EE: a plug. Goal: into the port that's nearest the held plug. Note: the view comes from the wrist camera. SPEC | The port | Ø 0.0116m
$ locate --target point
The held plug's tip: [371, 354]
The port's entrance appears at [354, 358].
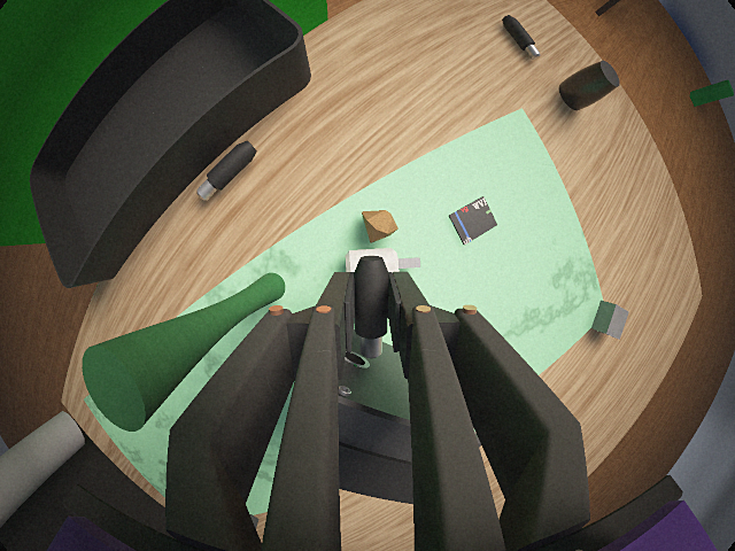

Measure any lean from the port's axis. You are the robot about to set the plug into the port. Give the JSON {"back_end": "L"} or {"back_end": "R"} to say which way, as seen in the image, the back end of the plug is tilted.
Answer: {"back_end": "L"}
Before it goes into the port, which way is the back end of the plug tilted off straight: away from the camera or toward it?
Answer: The back end is tilted 17° toward the camera.
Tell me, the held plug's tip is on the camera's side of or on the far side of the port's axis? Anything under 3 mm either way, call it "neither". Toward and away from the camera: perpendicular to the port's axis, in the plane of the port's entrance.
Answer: far side
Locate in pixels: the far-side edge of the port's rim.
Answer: [356, 355]
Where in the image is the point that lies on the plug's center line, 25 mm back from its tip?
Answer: [371, 310]
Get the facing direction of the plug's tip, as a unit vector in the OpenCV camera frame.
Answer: [0.00, 0.96, 0.29]
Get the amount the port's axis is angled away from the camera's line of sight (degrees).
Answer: 69
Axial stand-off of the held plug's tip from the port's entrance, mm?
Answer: 3.6 mm
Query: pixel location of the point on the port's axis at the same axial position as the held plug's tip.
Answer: [357, 352]
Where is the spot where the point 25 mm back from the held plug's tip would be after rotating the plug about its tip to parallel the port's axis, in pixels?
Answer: [393, 311]
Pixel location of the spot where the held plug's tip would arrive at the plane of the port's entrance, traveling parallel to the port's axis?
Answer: [368, 360]
